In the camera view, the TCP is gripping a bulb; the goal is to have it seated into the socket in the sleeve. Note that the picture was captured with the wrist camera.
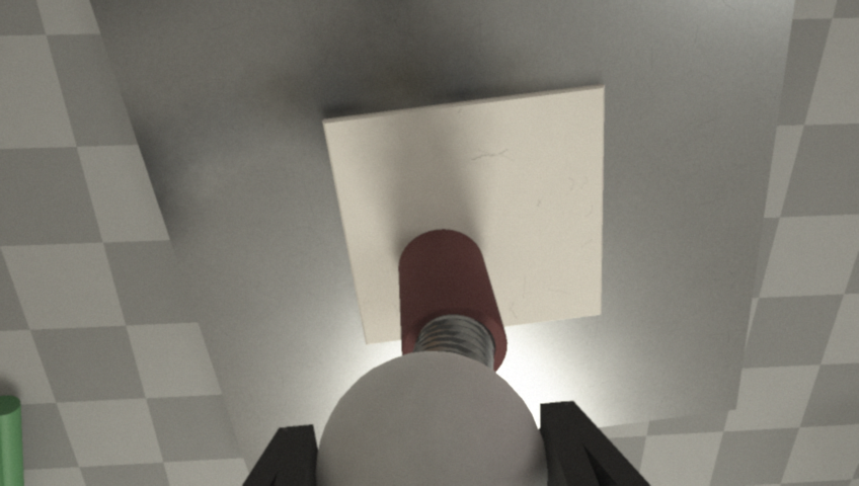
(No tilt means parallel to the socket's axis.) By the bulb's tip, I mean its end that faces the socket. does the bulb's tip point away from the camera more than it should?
yes

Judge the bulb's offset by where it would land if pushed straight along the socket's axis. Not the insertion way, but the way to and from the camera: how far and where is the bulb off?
2 mm too close to the camera

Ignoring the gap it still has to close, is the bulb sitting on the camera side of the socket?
Yes

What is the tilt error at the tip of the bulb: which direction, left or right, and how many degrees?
Right, 10°
